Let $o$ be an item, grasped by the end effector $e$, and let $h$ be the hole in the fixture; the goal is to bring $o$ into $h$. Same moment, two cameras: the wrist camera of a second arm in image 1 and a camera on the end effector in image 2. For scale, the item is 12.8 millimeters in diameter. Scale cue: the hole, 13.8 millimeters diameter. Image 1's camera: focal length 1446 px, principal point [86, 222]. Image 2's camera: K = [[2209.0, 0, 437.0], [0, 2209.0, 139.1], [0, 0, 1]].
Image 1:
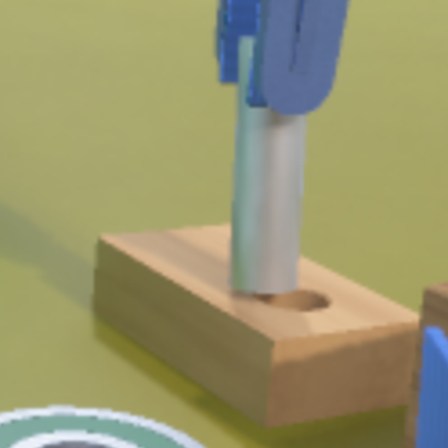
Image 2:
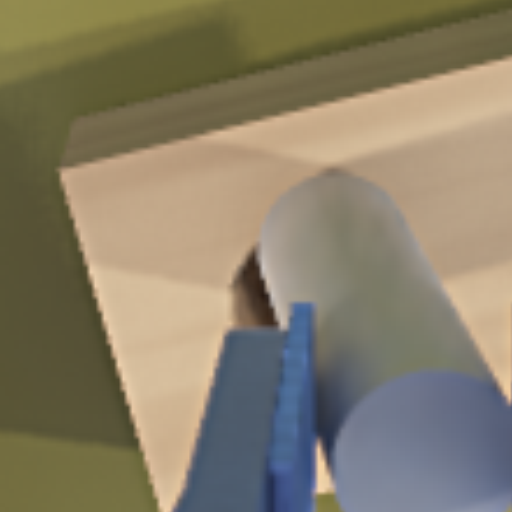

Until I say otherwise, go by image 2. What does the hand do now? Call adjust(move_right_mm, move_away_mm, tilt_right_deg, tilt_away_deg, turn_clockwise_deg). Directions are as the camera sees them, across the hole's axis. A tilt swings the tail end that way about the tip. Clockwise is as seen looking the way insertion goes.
adjust(-2.0, 5.5, -6, 0, 0)
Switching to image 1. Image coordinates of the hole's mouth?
[293, 297]
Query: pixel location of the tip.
[262, 285]
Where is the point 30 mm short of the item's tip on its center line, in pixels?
[270, 126]
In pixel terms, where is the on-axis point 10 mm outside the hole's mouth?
[298, 247]
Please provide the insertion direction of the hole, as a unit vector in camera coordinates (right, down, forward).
[-0.07, 0.96, 0.28]
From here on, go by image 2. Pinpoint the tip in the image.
[333, 246]
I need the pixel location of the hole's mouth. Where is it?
[315, 301]
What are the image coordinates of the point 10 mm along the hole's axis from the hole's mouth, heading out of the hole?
[318, 344]
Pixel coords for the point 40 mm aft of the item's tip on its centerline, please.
[413, 426]
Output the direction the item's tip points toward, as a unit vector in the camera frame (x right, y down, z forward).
[-0.18, -0.26, 0.95]
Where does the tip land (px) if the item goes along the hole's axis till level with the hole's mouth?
[332, 238]
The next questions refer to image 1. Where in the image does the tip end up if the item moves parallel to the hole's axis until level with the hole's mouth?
[261, 295]
